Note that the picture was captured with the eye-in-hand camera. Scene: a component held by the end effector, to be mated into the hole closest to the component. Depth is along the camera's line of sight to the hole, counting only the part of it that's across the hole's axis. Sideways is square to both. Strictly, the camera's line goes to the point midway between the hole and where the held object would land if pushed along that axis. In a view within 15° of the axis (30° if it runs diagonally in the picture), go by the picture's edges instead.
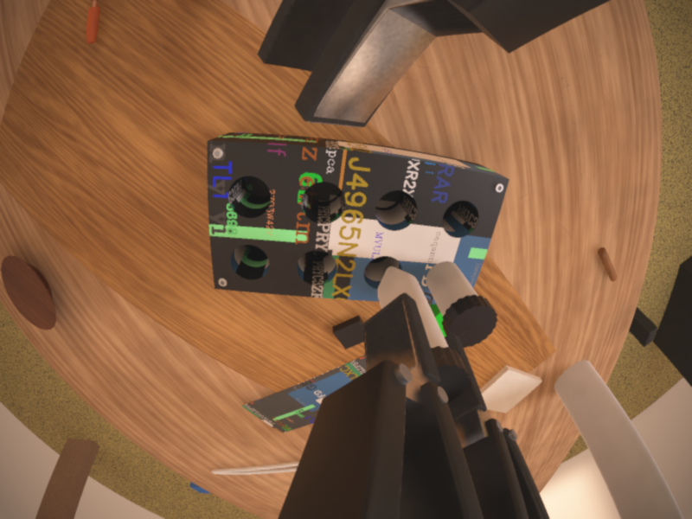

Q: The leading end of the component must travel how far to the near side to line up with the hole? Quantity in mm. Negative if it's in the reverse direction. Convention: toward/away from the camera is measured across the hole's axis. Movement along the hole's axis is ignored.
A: -1

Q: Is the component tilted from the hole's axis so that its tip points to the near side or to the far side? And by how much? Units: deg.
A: 0 degrees
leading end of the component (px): [391, 270]
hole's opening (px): [383, 273]
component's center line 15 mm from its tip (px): [397, 286]
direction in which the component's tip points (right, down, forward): [-0.07, -0.48, 0.87]
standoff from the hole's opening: 1 mm
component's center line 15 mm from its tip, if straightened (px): [397, 286]
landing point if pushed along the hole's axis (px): [390, 269]
